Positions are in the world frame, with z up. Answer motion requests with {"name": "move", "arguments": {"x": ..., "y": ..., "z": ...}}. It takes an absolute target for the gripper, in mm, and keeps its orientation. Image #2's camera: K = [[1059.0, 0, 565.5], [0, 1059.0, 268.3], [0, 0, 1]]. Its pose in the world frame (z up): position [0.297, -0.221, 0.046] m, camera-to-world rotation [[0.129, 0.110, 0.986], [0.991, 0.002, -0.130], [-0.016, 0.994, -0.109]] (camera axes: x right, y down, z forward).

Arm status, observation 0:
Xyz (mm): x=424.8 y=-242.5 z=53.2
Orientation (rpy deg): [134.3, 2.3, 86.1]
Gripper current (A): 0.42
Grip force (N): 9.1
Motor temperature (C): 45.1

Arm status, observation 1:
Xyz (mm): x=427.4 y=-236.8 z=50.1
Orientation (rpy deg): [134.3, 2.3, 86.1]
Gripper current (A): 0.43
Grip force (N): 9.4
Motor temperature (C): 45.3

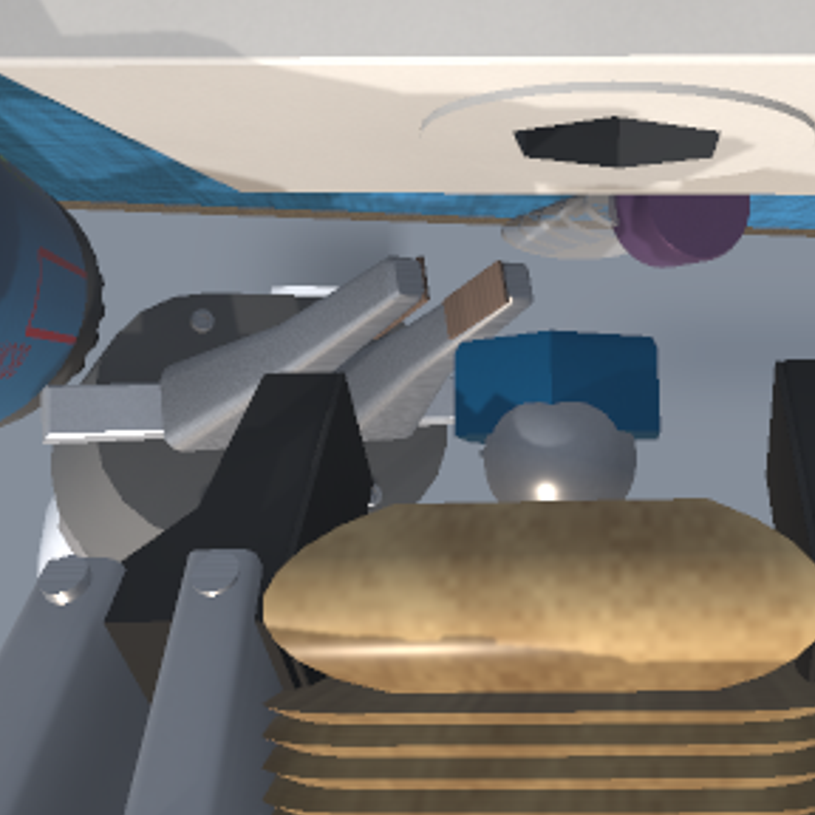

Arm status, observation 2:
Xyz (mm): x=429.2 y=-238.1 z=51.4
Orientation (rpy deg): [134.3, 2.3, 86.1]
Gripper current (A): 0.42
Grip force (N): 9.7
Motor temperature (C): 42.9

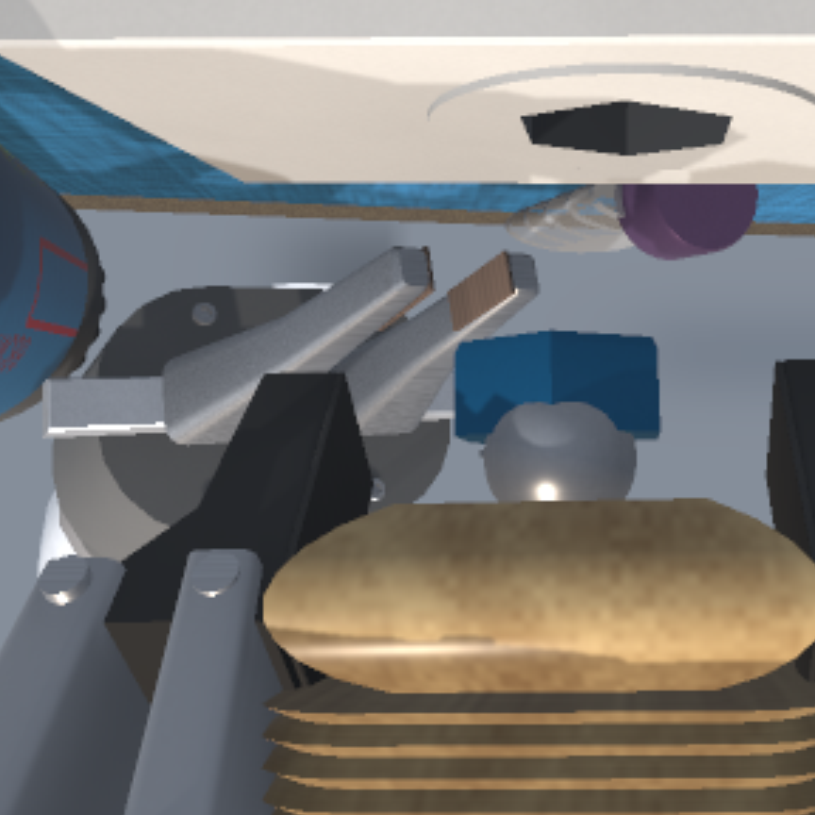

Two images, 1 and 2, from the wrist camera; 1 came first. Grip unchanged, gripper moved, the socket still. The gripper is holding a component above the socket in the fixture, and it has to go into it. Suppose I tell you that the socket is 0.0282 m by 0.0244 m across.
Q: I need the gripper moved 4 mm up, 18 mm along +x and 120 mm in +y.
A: {"name": "move", "arguments": {"x": 447.2, "y": -118.1, "z": 55.4}}
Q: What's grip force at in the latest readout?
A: 9.7 N
